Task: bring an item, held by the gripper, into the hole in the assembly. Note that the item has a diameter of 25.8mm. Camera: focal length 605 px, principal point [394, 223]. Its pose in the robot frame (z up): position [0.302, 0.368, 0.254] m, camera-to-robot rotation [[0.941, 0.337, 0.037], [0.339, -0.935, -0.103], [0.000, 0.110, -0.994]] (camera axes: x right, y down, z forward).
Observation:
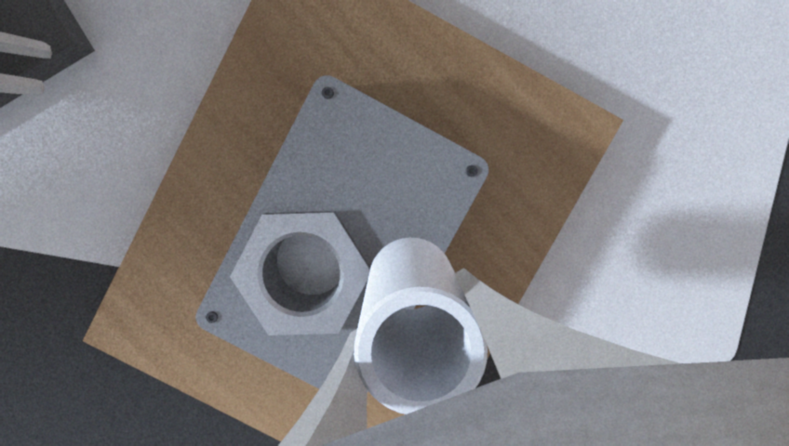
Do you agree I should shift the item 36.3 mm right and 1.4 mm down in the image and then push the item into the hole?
Not yet. That move goes the wrong way. Move the item 36.3 mm left and 1.4 mm down in the image. Then slide it straight in.
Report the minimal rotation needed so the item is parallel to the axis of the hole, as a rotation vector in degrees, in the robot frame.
[0, 0, 0]
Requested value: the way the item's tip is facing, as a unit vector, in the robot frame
[0.00, 0.00, -1.00]
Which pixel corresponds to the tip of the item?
[411, 278]
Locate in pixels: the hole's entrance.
[300, 274]
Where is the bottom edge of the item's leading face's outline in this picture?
[410, 319]
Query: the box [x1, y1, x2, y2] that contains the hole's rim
[261, 236, 339, 312]
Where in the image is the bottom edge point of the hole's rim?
[301, 313]
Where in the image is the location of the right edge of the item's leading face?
[452, 278]
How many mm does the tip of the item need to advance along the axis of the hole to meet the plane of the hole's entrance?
Hard to tell when looking along the axis: roughly 1 to 22 mm. A look from the side would help.
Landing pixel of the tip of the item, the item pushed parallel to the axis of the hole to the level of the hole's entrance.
[409, 270]
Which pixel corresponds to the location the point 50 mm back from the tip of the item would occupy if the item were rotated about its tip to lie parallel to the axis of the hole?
[416, 322]
